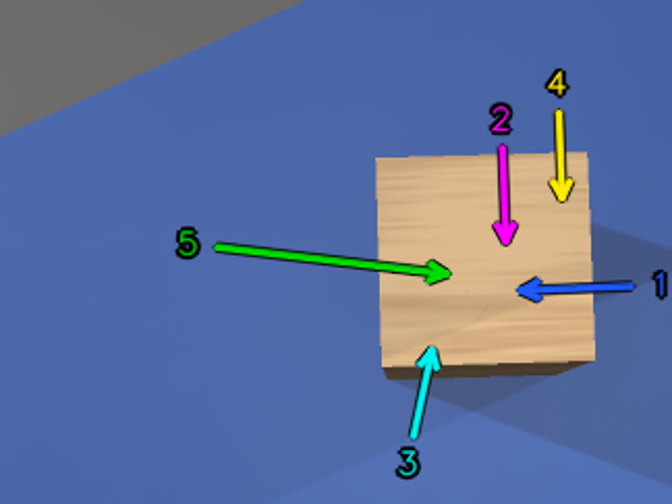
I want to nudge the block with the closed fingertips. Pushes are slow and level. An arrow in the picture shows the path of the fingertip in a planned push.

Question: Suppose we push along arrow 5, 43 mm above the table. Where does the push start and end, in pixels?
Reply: From [217, 247] to [446, 273]

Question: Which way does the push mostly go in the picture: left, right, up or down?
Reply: right

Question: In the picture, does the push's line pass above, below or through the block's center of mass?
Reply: Through it

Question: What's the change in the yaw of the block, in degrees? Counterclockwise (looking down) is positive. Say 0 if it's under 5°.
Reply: 0
